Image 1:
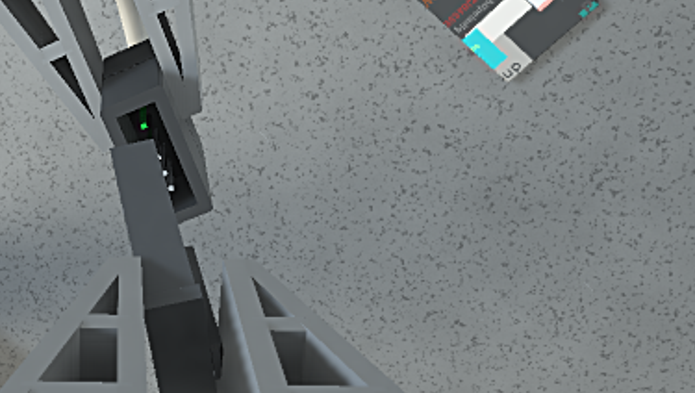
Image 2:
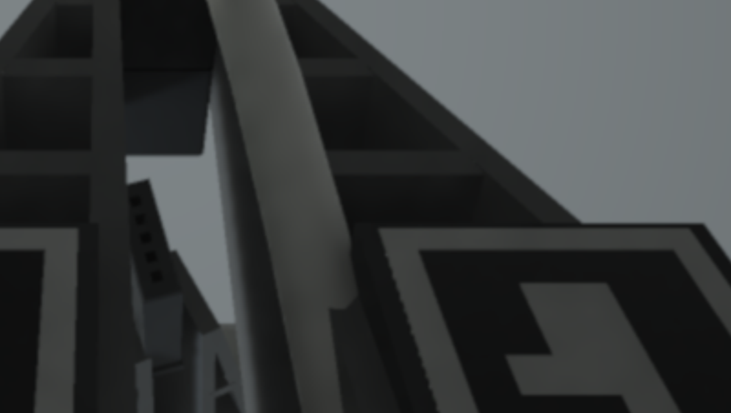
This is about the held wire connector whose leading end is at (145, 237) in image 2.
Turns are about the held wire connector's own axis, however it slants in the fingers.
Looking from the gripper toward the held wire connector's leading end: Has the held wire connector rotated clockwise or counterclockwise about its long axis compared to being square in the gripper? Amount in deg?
Counterclockwise, 11°

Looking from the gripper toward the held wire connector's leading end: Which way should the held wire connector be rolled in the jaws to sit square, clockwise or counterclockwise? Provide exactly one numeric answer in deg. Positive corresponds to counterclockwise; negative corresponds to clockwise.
-11

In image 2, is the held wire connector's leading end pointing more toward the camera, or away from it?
Toward
